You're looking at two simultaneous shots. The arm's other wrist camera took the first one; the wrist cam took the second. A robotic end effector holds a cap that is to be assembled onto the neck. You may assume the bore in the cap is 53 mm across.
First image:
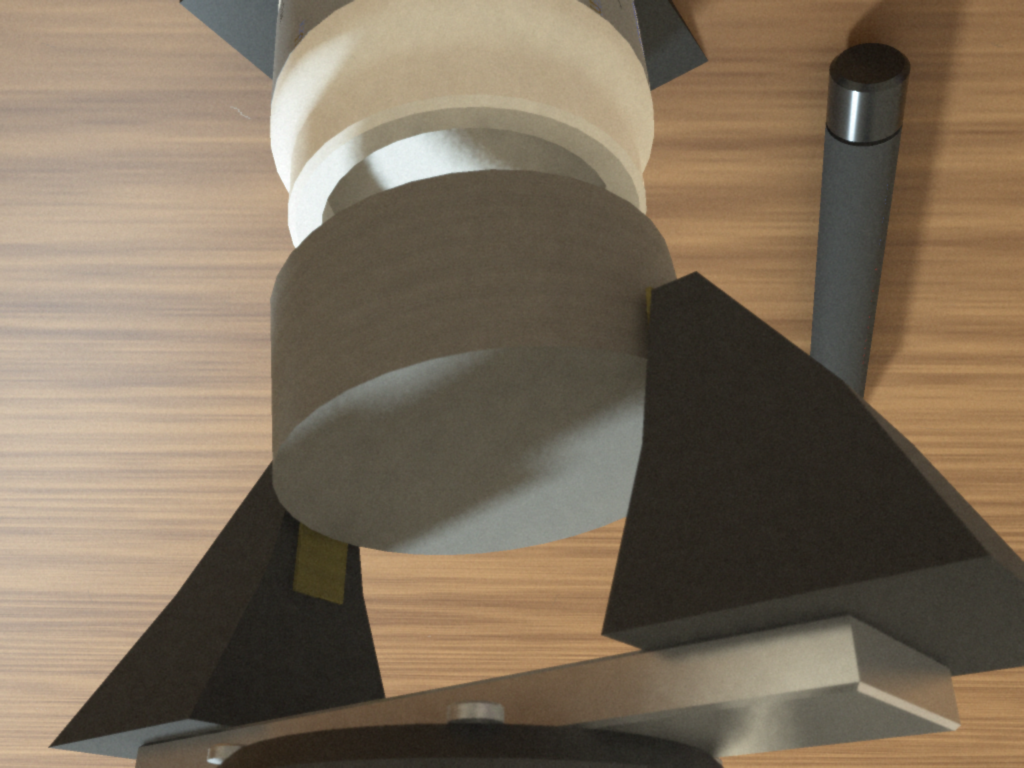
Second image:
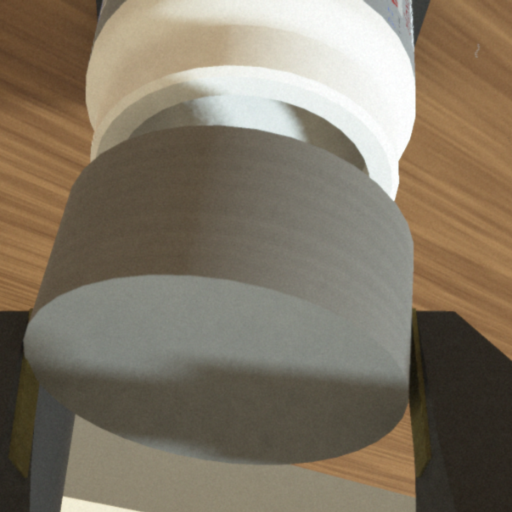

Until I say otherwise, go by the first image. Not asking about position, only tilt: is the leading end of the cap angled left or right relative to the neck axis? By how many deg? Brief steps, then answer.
Leading end at (474, 308)
20 mm back along its center line: (492, 434)
If it were straight, that would be at (482, 436)
The difference has a component of 10.4 px right
At about 7.74 px/mm, that's 10.4 / 7.74 = 1.3 mm
Its rear end leans asin(1.3 / 20) = 4° that way, so its leading end points left
Final answer: left, 4°
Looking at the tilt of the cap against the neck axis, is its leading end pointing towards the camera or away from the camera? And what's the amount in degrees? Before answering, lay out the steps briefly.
If it were straight, the cap would be seen about 56° from end-on
It's seen about 55° from end-on
Its rear end leans 56 - 55 = 1° towards the camera, so its leading end points away from the camera
Final answer: away, 1°
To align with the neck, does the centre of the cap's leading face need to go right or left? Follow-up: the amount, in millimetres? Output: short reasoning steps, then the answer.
Leading end at (474, 308), neck at (469, 232)
Gap along the axis ≈ 13.2 mm
Pushed straight on, it lands at (470, 234)
Its miss has a component of 0.9 px right
Scale that way ≈ 6.87 px/mm
Offset = 0.9 / 6.87 = 0.1 mm
Final answer: left, 0.1 mm
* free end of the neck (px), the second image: (243, 187)
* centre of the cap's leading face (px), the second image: (238, 250)
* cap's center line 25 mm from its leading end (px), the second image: (214, 387)
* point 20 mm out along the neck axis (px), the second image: (234, 287)
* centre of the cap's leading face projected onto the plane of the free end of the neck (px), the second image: (243, 186)
